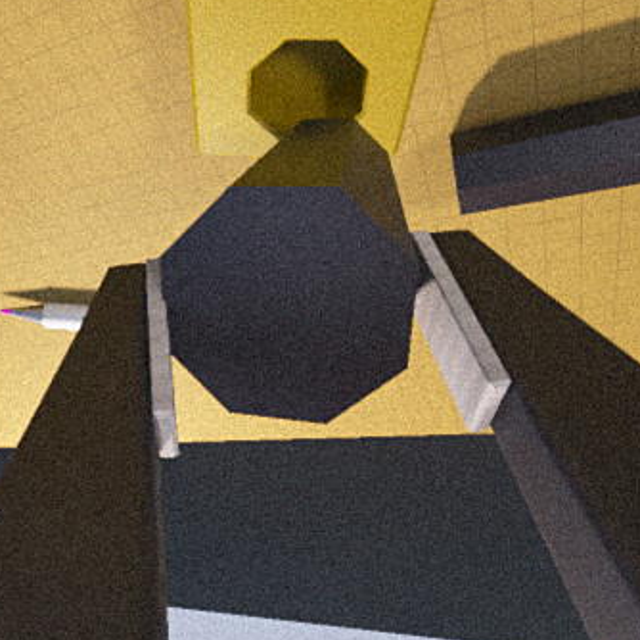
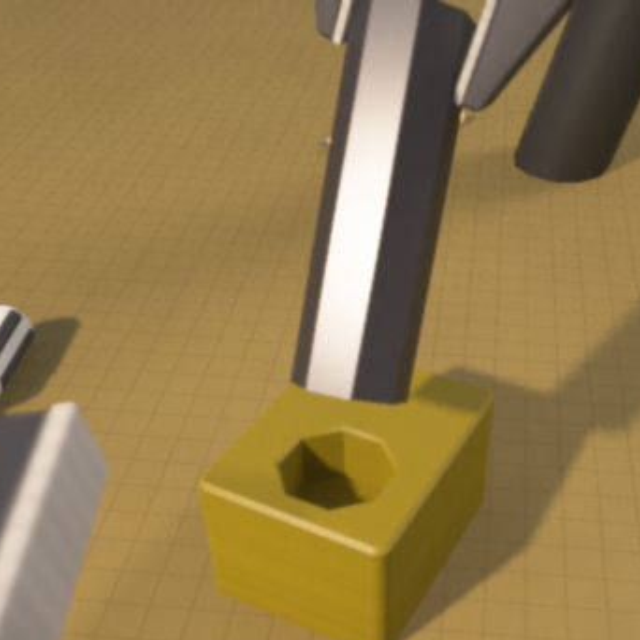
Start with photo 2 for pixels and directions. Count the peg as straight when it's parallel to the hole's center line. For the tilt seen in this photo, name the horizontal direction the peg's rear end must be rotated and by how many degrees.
Left, 12°
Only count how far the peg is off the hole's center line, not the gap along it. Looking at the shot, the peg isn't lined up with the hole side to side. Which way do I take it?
Left
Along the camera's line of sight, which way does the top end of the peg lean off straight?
Away from the camera
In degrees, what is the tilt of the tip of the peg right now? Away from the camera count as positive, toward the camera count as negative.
-32°
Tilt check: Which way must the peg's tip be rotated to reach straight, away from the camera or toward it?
The tip must be rotated 32° away from the camera.
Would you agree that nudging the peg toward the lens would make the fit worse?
Yes
